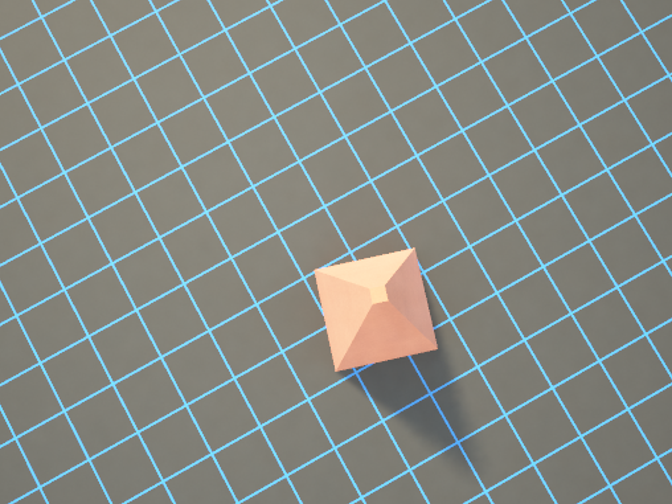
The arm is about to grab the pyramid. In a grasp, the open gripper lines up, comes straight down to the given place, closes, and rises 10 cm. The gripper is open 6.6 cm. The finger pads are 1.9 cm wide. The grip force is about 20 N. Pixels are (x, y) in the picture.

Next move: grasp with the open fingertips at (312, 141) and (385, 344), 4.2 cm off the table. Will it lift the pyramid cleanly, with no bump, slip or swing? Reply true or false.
true
